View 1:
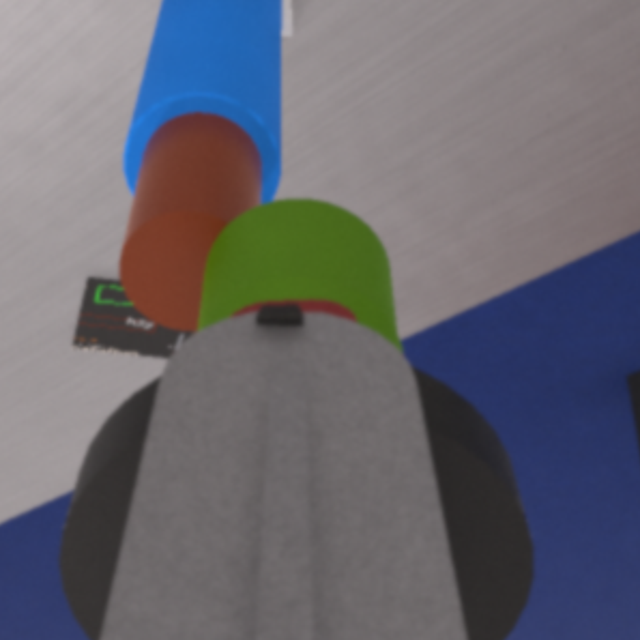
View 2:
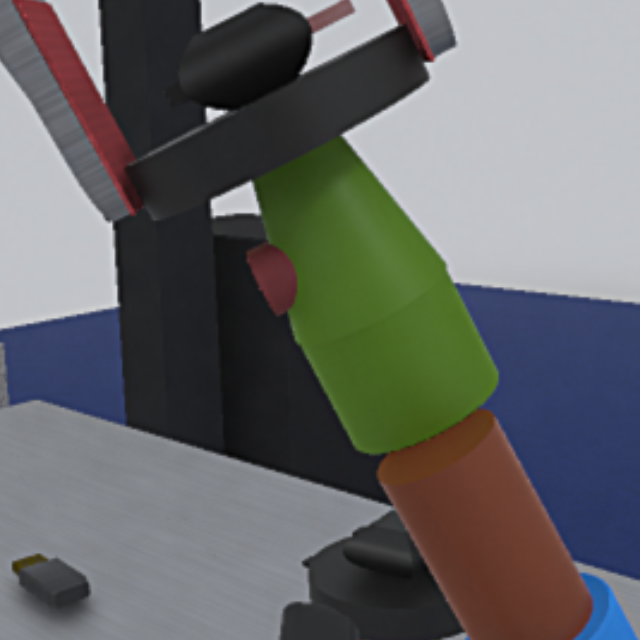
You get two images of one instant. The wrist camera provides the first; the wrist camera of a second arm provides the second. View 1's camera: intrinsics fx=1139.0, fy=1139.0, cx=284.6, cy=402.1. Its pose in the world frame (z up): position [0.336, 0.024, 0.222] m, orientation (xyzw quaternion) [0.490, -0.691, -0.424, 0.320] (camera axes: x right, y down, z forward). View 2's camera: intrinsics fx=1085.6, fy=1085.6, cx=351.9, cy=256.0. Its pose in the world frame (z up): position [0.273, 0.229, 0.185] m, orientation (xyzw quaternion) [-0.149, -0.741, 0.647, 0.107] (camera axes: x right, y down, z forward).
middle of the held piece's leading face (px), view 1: (297, 279)
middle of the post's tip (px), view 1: (188, 273)
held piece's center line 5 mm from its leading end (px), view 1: (297, 298)
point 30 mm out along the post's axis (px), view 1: (173, 396)
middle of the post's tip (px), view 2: (435, 445)
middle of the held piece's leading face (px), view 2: (426, 409)
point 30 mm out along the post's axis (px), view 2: (344, 280)
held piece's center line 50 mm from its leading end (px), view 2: (291, 147)
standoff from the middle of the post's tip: 0.6 mm
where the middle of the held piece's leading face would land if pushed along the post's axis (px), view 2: (427, 411)
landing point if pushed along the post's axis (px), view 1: (297, 277)

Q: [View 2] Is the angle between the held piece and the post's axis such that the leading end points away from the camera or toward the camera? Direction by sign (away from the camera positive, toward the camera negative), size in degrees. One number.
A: 1

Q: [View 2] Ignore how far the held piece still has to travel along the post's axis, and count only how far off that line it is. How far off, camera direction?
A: 16.1 mm too far from the camera.

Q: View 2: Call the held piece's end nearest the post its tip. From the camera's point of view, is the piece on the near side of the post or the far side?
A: The far side.
